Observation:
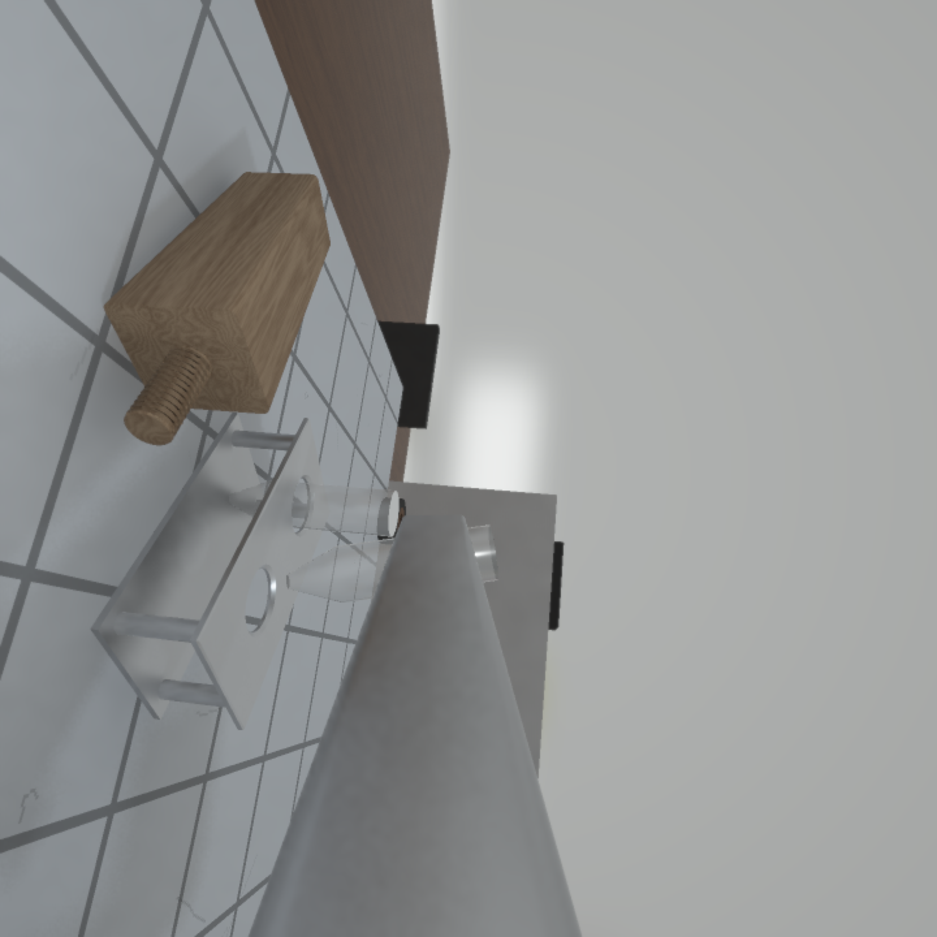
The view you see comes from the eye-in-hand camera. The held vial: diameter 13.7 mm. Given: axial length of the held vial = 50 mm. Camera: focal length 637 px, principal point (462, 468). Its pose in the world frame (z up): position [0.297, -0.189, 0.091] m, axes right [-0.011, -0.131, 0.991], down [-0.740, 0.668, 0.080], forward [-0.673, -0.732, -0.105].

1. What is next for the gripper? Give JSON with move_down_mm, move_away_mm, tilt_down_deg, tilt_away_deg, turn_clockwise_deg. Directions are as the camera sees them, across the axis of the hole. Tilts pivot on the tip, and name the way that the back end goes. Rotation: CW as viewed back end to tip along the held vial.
{"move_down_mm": 5.2, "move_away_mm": 12.3, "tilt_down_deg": 14, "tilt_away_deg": -7, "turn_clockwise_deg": 0}
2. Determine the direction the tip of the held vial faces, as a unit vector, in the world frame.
[-0.04, 0.26, -0.96]
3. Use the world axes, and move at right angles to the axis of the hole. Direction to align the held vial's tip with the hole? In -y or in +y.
-y
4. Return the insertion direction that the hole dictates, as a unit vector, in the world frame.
[0.00, 0.00, -1.00]
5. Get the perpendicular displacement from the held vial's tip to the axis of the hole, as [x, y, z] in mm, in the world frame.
[-13.1, -2.7, 0.0]
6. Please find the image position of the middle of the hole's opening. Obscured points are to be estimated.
(261, 600)
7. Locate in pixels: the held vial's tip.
(287, 581)
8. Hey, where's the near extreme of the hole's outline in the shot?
(248, 599)
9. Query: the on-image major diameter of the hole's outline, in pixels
65
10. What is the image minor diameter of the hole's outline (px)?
25
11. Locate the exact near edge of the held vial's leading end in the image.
(286, 581)
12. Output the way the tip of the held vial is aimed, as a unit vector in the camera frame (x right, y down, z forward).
[-0.99, 0.13, -0.06]
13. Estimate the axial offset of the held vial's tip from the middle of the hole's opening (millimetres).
11
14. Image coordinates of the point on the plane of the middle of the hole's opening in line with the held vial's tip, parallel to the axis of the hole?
(245, 577)
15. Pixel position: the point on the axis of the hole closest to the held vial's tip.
(301, 604)
